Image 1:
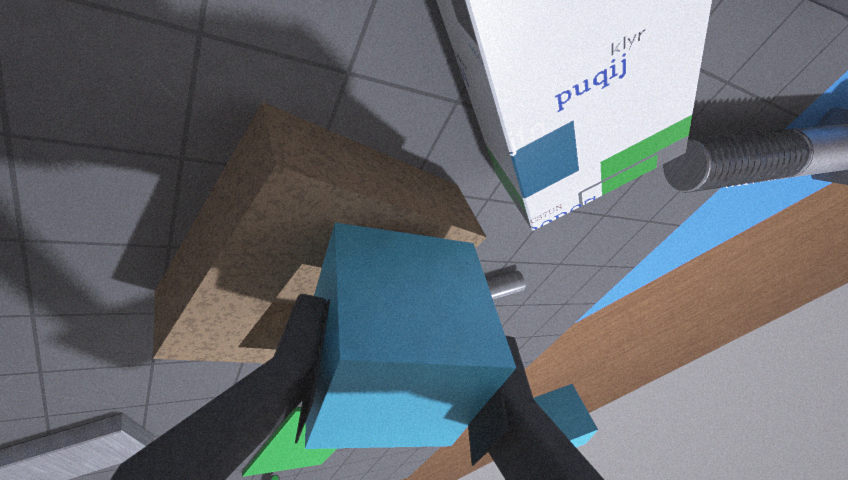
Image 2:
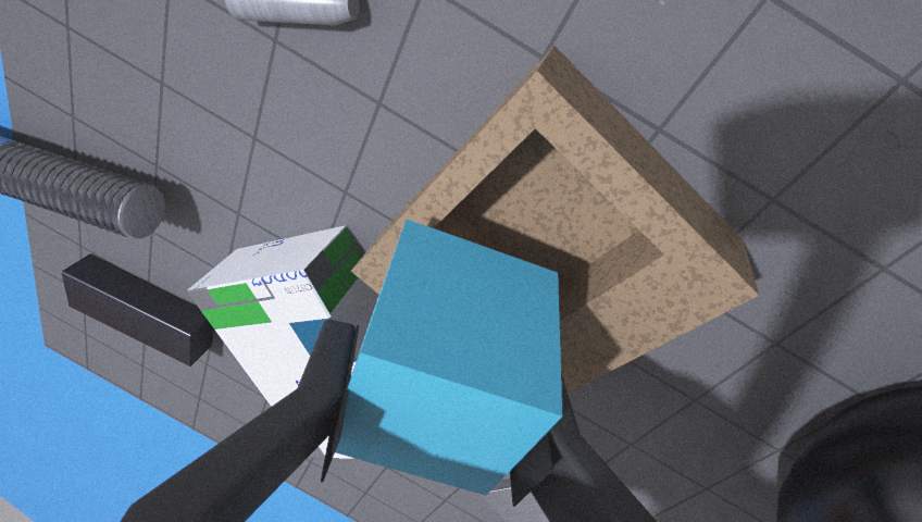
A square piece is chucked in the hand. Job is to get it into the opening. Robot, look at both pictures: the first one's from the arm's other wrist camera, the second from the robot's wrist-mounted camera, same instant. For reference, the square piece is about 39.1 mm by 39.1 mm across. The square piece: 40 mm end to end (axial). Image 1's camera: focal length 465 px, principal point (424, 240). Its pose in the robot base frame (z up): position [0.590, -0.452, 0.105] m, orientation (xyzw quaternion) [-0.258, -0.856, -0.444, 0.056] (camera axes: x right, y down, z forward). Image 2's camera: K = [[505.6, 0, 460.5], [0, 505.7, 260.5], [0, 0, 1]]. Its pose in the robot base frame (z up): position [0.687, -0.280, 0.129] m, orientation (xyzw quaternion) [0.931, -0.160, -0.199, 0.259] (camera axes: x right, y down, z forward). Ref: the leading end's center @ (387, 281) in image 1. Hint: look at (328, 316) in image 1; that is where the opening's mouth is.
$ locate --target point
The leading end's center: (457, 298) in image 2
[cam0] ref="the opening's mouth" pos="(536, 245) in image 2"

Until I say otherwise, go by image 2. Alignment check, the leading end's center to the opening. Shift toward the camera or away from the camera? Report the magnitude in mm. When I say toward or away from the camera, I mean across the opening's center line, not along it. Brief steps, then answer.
Image 2: leading end at (457, 298), opening at (536, 245)
Image 1: leading end at (387, 281), opening at (328, 316)
Let g be the gap along the axis, d the offset away from image 2's camera, and s the offset to the right in image 2
s ≈ -13.5 mm
In image 2 it looks 19.7 mm out along the axis: 0.55 g + 0.83 d + 0.08 s = 19.7
In image 1 it looks -5.2 mm out along the axis: 0.85 g - 0.51 d - 0.13 s = -5.2
Solving: g = 4.9 mm, d = 21.8 mm
Answer: 21.8 mm toward
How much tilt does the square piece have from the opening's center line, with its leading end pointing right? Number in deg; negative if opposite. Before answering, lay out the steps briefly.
Leading end at (457, 298)
30 mm back along its center line: (439, 394)
If it were straight, that would be at (416, 381)
The difference has a component of 26.2 px right
At about 4.56 px/mm, that's 26.2 / 4.56 = 5.7 mm
Its tail end leans asin(5.7 / 30) = 11° that way, so its leading end points left
Answer: -11
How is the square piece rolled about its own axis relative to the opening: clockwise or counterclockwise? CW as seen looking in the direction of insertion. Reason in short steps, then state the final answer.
Across its leading end, its midline runs from (386, 274) to (524, 320)
Matched to the opening, that would run from (396, 258) to (512, 333)
So it's rolled about 19° counterclockwise
Answer: Counterclockwise
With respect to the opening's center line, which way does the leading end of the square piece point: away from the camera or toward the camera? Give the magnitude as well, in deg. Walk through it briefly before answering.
If it were straight, the square piece would be seen about 42° from end-on
It's seen about 46° from end-on
Its tail end leans 46 - 42 = 4° away from the camera, so its leading end points toward the camera
Answer: 4° toward
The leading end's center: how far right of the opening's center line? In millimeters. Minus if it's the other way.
-13.5
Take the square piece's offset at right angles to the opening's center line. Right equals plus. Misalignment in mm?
-13.5 mm
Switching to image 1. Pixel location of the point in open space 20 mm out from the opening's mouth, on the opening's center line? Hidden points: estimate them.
(342, 372)
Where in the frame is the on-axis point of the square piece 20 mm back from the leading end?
(395, 339)
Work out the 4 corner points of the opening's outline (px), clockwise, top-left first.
(302, 264), (415, 286), (348, 354), (237, 347)
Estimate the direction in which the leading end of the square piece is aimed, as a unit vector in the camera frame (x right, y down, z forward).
[-0.16, -0.69, 0.71]
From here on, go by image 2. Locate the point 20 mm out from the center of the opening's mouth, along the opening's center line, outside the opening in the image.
(520, 294)
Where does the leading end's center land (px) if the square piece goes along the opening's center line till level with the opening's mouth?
(462, 287)
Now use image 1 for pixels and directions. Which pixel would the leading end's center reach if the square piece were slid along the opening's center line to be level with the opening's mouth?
(382, 268)
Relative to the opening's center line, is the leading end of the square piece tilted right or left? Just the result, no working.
Right
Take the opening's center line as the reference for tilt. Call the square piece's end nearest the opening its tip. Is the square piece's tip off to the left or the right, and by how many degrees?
The right, 9°
